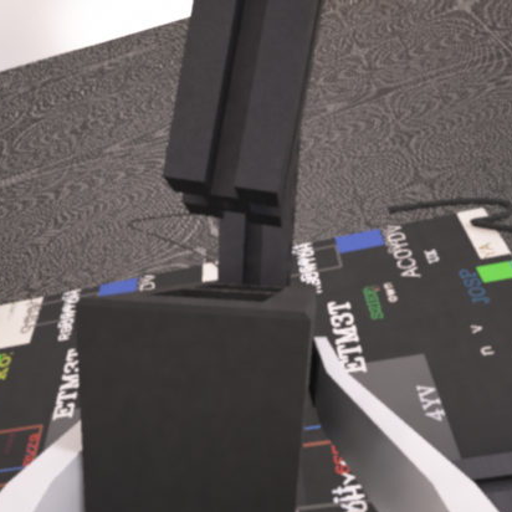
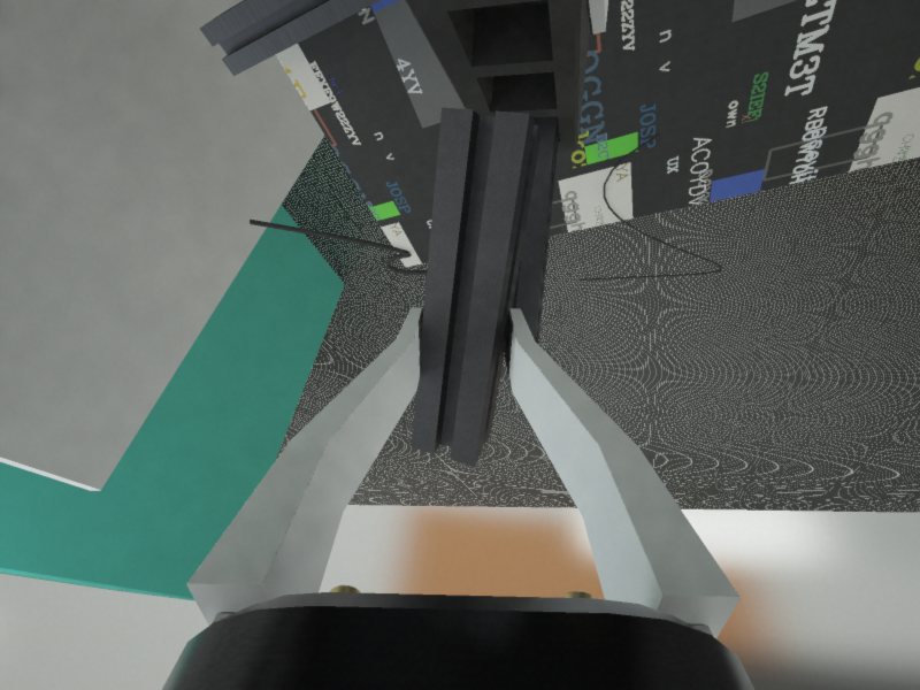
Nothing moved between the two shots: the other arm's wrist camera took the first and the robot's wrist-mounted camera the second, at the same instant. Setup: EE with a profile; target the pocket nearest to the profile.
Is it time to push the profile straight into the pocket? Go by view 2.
No. Swing the profile's back end 3 degrees right and 13 degrees closer to the camera, pivoting on its leading end. Shift the profile 0.9 mm right and 3.5 mm closer to the camera. Then guide it straight in.

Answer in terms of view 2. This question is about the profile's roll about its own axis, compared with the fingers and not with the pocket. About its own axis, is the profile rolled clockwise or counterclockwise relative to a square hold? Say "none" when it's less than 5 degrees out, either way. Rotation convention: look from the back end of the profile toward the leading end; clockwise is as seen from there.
Counterclockwise
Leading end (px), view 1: [228, 204]
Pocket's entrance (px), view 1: [217, 294]
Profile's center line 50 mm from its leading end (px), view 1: [260, 24]
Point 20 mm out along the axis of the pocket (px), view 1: [219, 222]
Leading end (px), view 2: [495, 119]
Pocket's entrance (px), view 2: [504, 37]
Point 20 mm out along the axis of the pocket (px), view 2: [499, 99]
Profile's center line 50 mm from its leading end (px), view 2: [476, 259]
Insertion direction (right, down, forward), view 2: [0.07, -0.99, -0.12]
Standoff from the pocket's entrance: 25.3 mm
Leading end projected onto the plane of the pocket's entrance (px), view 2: [501, 43]
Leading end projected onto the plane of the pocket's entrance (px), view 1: [225, 294]

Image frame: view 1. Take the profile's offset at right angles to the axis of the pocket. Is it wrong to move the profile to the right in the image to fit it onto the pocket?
Yes

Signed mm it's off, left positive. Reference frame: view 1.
-2.3 mm

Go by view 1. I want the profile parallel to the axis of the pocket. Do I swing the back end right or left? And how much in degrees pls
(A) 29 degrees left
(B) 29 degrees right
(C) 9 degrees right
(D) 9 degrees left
D

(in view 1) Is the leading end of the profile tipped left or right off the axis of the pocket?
Left
